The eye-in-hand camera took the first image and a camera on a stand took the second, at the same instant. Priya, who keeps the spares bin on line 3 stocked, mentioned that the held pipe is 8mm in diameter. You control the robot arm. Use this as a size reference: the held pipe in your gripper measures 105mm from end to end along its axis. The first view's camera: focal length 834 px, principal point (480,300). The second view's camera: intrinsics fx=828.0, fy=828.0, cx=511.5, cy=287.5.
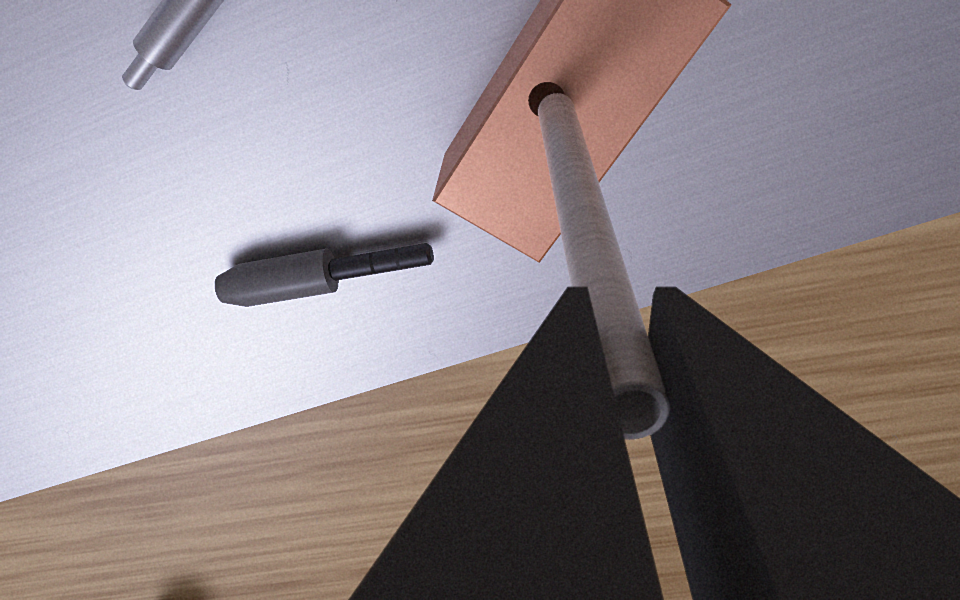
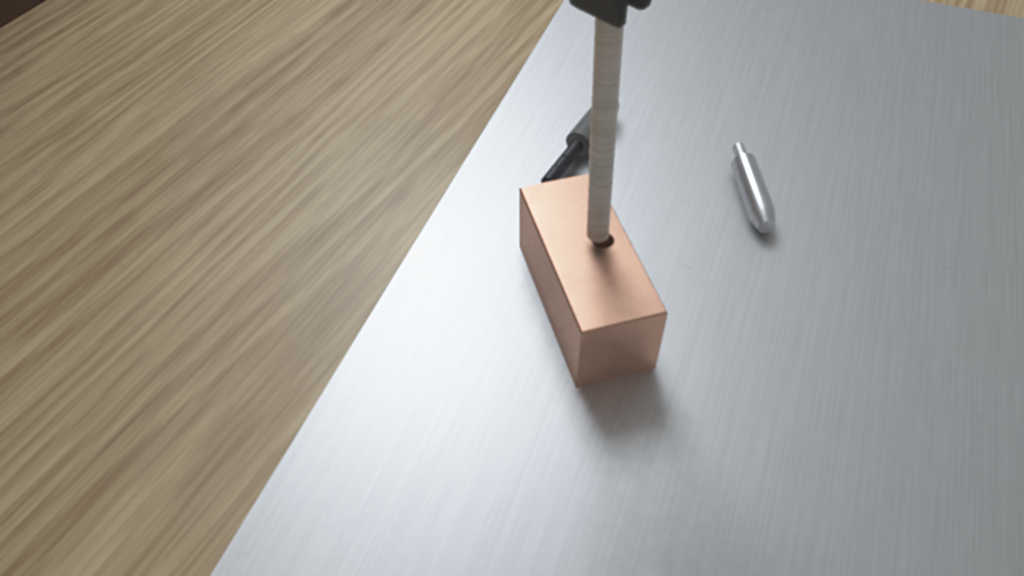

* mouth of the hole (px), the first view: (546,100)
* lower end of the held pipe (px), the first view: (556,111)
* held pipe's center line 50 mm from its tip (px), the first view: (580,205)
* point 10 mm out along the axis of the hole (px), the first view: (547,114)
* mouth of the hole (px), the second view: (603,240)
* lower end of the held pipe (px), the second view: (597,234)
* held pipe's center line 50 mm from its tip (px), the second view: (603,125)
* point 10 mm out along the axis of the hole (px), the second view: (605,220)
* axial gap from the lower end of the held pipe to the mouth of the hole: 3.9 mm
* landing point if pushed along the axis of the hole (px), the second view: (596,241)
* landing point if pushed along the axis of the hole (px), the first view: (556,106)
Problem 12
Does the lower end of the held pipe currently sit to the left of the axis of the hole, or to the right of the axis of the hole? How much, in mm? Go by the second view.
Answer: left, 2.2 mm
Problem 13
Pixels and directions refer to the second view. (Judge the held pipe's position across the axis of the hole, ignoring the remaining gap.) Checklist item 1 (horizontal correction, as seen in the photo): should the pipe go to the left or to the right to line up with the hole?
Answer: Right
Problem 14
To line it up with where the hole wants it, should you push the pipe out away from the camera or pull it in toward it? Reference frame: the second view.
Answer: Push out
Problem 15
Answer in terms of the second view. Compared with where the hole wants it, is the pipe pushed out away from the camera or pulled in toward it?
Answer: Pulled in
